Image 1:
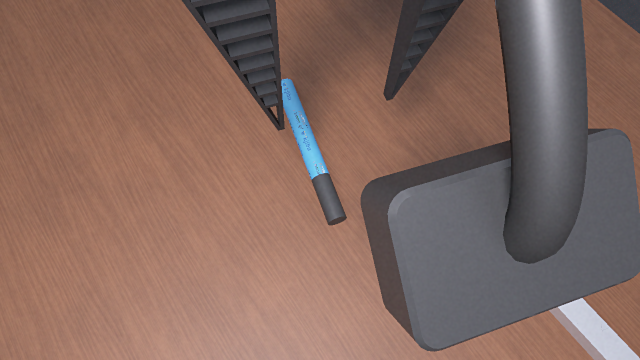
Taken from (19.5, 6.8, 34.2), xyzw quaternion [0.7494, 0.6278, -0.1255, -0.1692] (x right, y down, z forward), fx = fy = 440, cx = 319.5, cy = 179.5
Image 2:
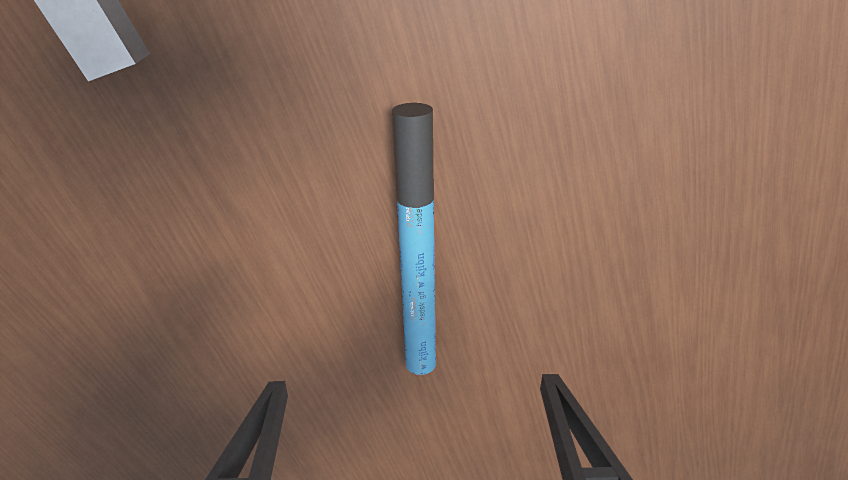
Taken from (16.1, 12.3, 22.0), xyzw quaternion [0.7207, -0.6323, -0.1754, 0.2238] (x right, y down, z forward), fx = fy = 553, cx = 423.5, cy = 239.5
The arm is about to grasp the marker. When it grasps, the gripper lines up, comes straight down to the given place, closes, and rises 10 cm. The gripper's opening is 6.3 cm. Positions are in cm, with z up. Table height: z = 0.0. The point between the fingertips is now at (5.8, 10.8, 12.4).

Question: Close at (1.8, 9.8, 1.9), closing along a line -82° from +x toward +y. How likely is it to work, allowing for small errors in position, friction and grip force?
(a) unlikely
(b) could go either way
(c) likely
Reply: a
